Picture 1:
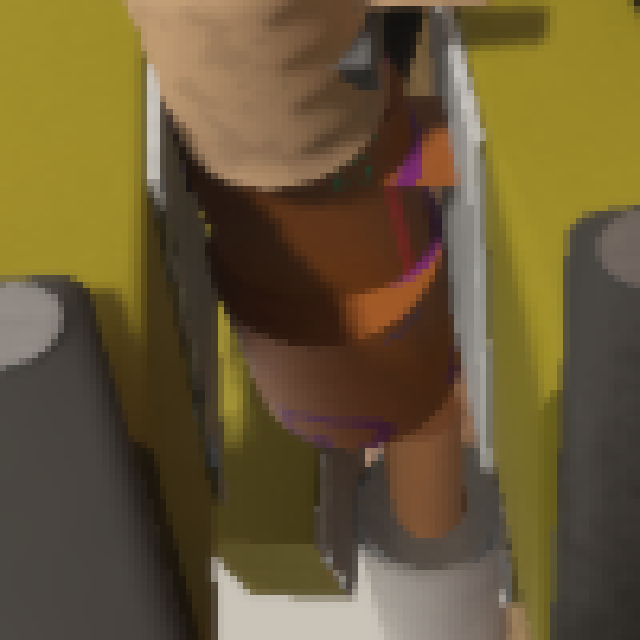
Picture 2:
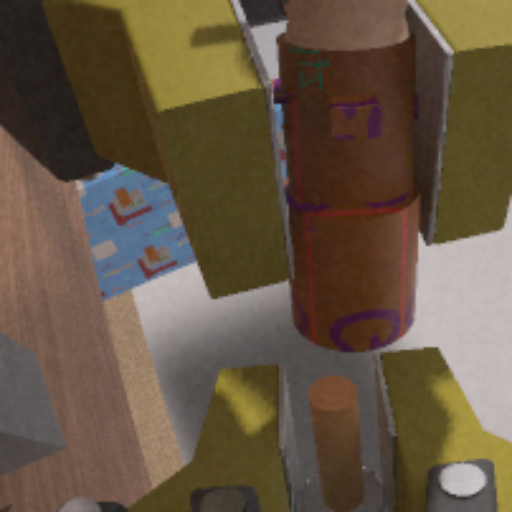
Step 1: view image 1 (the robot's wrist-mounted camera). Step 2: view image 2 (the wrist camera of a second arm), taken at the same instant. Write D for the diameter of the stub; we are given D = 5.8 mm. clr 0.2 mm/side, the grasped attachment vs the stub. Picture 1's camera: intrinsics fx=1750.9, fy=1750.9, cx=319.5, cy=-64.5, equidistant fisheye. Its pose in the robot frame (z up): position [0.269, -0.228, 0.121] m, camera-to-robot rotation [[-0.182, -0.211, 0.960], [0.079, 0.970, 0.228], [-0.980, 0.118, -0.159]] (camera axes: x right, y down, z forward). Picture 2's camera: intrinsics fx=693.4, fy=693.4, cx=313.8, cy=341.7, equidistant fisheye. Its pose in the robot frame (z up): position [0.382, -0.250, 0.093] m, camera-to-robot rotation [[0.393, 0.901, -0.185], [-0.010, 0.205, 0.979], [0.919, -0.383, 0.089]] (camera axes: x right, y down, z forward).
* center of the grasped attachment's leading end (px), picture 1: [358, 354]
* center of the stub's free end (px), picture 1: [417, 400]
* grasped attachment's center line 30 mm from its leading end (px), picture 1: [281, 100]
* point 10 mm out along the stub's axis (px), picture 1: [409, 337]
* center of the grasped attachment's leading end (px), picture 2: [353, 314]
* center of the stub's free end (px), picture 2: [332, 392]
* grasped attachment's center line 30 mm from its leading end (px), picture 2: [347, 41]
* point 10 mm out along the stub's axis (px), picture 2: [325, 327]
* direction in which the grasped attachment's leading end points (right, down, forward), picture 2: [0.05, 0.76, 0.64]
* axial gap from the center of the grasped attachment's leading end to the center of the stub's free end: 1.03 cm
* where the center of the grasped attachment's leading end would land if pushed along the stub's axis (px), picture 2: [358, 381]
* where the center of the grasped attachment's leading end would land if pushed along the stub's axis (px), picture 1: [369, 418]
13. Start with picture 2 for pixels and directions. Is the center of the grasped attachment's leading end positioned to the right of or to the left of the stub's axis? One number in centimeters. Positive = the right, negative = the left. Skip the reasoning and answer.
0.31
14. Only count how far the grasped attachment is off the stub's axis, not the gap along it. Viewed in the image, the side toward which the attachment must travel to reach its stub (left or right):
Left
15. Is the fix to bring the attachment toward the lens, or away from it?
Toward the lens, 1.5 mm.
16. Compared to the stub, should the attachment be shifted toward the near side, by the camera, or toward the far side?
Toward the near side, 1.5 mm.
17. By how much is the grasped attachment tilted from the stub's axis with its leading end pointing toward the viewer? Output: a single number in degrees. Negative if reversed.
1.0
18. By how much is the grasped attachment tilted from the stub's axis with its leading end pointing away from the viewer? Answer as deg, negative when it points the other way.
-1.0
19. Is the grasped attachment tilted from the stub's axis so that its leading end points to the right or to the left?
left
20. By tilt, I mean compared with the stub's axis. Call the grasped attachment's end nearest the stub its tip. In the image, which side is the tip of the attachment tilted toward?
Left
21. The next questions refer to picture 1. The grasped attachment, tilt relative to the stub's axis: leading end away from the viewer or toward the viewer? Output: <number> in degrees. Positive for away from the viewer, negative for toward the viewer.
0.4
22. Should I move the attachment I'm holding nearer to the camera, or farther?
I should move it farther.
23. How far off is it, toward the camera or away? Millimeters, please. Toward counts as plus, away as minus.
+0.8 mm
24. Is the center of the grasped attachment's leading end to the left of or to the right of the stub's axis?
left
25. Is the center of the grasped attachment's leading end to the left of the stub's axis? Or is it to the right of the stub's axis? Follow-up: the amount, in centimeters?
left, 0.34 cm
